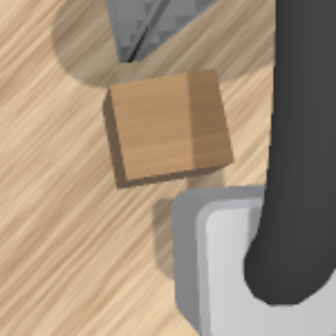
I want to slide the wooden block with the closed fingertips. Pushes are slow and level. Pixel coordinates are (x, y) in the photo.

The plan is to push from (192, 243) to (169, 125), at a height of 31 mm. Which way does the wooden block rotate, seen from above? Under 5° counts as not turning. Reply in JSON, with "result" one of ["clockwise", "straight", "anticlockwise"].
{"result": "straight"}
